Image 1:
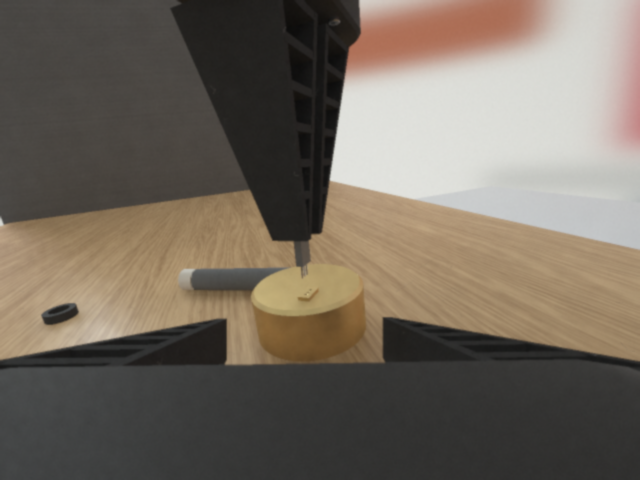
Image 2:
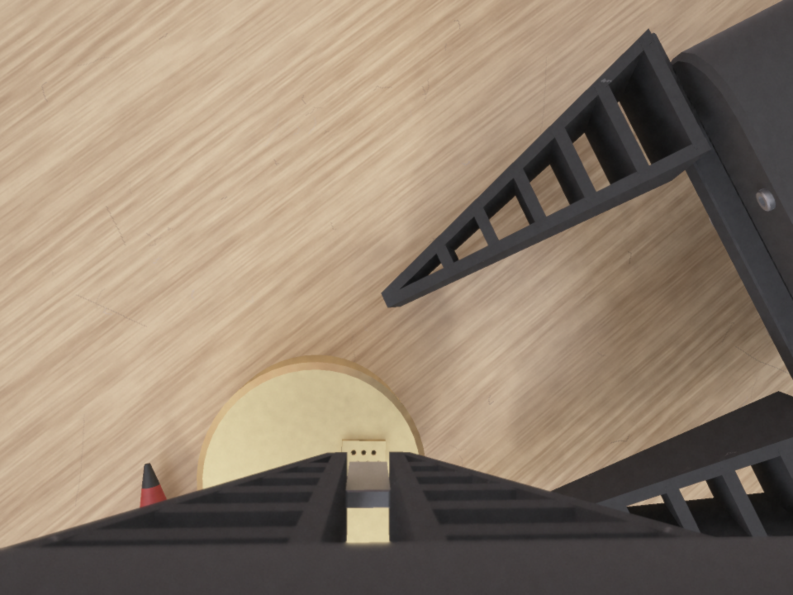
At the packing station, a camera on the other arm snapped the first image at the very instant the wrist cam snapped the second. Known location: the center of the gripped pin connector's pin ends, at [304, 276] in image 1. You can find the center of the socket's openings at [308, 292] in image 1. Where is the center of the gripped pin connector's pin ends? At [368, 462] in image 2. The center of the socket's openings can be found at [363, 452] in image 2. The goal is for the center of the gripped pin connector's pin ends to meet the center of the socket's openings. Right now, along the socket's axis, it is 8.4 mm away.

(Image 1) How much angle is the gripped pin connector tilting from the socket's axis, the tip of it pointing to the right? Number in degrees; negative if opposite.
-1
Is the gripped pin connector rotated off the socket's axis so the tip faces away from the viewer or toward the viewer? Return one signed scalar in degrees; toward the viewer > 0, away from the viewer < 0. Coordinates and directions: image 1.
3
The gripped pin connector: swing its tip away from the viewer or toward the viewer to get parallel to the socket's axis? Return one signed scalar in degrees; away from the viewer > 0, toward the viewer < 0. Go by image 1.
3
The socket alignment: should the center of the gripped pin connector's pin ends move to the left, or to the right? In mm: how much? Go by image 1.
right, 0.6 mm
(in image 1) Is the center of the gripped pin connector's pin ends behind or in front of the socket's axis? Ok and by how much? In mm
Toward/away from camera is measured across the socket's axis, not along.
in front, 0.3 mm
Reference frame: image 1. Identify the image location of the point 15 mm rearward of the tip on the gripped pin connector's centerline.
[301, 245]
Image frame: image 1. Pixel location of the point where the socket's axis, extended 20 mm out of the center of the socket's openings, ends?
[303, 252]
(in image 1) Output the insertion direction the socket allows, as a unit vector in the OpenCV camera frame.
[0.10, 0.95, 0.28]
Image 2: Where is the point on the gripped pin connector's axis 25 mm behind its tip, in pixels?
[368, 494]
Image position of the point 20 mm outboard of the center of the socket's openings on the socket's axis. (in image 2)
[369, 474]
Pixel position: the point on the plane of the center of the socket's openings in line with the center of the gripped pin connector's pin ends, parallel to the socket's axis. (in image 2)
[366, 454]
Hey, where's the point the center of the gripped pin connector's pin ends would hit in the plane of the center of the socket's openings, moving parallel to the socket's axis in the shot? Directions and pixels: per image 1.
[307, 292]
